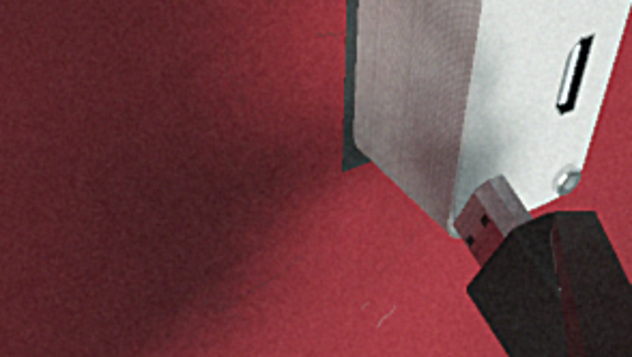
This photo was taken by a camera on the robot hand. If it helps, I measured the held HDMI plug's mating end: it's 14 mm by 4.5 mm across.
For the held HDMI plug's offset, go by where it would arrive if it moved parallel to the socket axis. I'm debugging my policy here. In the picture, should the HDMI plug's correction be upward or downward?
Upward

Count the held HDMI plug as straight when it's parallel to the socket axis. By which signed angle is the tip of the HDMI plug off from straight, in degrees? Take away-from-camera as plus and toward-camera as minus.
-14°

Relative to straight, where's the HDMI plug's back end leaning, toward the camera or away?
It's leaning away from the camera.

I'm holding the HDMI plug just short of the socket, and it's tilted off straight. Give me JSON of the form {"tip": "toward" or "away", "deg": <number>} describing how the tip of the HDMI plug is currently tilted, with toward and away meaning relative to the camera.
{"tip": "toward", "deg": 14}

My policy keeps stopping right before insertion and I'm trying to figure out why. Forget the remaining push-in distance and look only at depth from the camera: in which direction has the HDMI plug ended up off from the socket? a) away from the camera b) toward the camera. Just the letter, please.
b

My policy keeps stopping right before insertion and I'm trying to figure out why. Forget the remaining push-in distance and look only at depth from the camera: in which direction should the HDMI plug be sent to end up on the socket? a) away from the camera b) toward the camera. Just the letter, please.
a

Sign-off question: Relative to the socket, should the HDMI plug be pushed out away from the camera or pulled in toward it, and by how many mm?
Out away from the camera, 18.1 mm

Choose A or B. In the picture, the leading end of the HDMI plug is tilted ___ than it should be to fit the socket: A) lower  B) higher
B
